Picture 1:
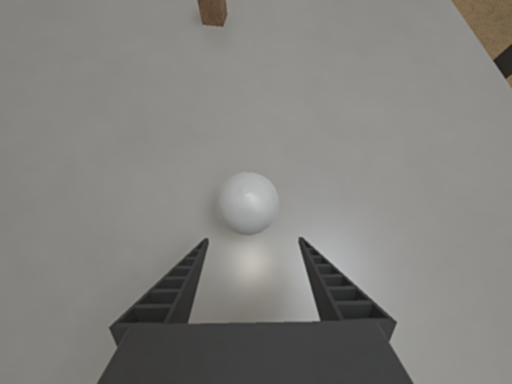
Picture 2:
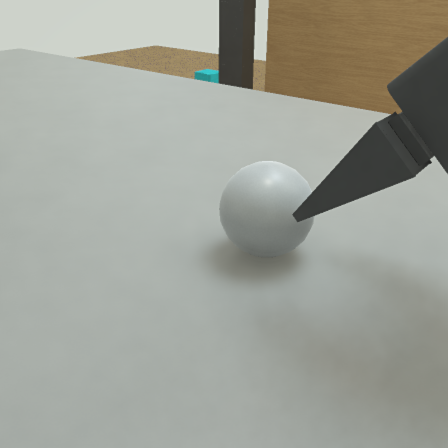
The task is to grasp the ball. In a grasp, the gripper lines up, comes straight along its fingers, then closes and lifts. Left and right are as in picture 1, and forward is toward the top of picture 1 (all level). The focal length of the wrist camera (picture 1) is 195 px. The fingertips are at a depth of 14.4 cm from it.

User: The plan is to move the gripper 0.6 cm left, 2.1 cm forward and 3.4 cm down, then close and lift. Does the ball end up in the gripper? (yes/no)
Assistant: no

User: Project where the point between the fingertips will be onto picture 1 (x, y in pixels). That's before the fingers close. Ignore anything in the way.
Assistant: (247, 223)

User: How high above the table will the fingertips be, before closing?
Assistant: 0.9 cm

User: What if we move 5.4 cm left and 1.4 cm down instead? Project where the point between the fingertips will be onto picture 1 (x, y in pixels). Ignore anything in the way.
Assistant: (186, 242)

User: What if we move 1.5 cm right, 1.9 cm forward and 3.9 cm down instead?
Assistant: (269, 227)

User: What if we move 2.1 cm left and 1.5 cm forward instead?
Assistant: (226, 219)

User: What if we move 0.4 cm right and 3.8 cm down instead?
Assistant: (257, 246)

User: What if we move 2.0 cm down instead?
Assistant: (253, 244)

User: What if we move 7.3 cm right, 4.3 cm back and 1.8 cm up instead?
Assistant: (380, 311)

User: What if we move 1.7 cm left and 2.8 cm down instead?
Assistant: (233, 245)

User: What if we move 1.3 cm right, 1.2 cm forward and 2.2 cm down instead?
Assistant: (268, 229)
